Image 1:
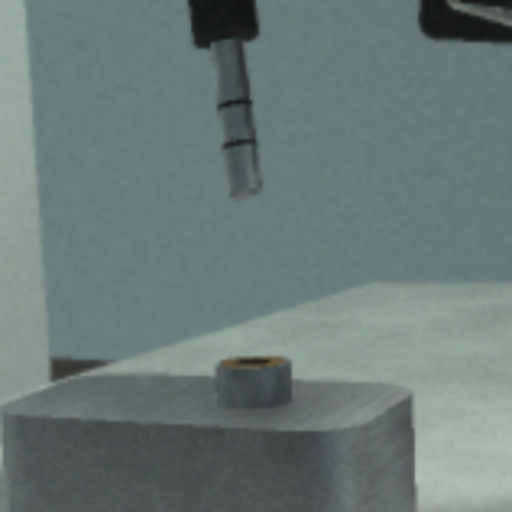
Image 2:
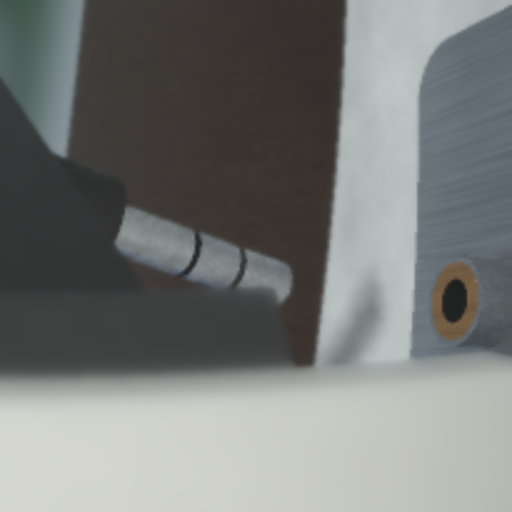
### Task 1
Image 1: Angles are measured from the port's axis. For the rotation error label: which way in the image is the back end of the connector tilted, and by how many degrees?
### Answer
Left, 4°
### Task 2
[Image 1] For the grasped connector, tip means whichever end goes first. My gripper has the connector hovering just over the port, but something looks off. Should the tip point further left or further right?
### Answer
Further left.
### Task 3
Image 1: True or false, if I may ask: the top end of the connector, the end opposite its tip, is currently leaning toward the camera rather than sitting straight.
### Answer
False
